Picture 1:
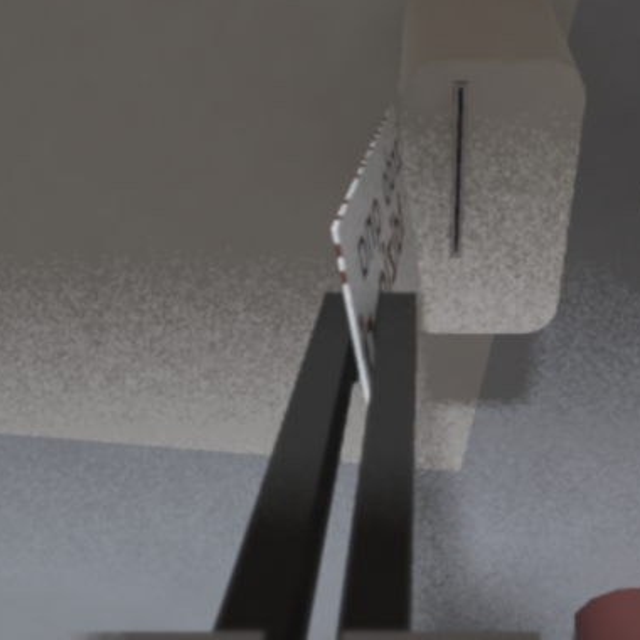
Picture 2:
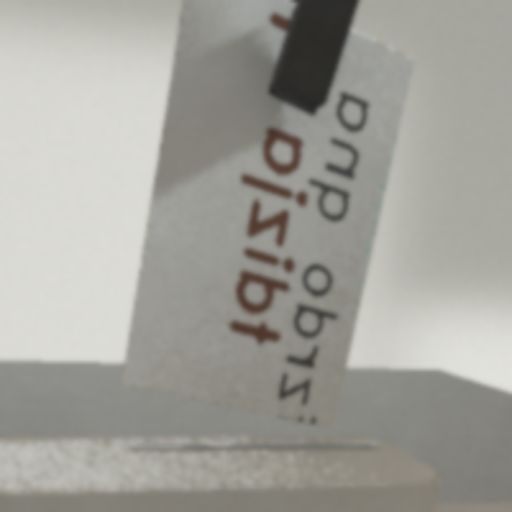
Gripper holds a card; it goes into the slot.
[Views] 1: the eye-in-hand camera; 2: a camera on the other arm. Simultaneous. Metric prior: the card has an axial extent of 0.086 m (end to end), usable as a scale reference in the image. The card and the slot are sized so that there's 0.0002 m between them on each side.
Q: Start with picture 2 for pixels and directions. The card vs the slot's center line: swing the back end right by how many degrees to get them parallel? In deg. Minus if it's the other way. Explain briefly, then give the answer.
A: Tip at (233,407)
50 mm back along its center line: (276,186)
If it were straight, that would be at (234,175)
The difference has a component of 41.6 px right
At about 4.55 px/mm, that's 41.6 / 4.55 = 9.1 mm
Its back end leans asin(9.1 / 50) = 10° that way, so its tip points left
Answer: -10
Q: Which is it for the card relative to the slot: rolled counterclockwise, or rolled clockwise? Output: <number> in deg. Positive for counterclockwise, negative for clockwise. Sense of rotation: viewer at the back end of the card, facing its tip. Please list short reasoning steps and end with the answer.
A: Across its tip, its midline runs from (126,384) to (327,427)
Matched to the slot, that would run from (124,383) to (333,429)
So it's rolled about 8° counterclockwise
Answer: 8
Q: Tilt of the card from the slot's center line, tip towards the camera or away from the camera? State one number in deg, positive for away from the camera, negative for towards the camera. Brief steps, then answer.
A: If it were straight, the card would be seen about 81° from end-on
It's seen about 88° from end-on
Its back end leans 88 - 81 = 7° away from the camera, so its tip points towards the camera
Answer: -7
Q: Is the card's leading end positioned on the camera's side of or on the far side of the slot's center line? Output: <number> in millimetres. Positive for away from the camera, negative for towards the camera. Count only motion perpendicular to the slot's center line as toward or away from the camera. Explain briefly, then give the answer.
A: Picture 2: tip at (233,407), slot at (259,443)
Picture 1: tip at (406,196), slot at (458,176)
Let g be the gap along the axis, d the offset away from picture 2's camera, and s the offset to the right in picture 2
s ≈ -6.1 mm
In picture 2 it looks 8.3 mm out along the axis: 0.98 g + 0.19 d = 8.3
In picture 1 it looks -14.9 mm across the axis (right is positive): -0.96 d + 0.29 s = -14.9
Solving: g = 5.8 mm, d = 13.7 mm
Answer: 13.7
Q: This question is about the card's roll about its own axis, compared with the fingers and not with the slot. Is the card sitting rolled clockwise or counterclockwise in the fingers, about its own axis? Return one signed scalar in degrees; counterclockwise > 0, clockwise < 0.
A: 8
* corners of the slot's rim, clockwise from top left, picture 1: (458,91), (463,91), (458,250), (453,250)
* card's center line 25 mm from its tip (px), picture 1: (397,231)
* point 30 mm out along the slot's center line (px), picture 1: (462,237)
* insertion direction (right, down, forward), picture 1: [0.00, -0.57, 0.82]
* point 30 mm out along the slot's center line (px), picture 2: (261,304)
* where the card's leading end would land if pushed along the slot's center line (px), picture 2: (233,431)
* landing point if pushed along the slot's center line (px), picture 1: (406,185)
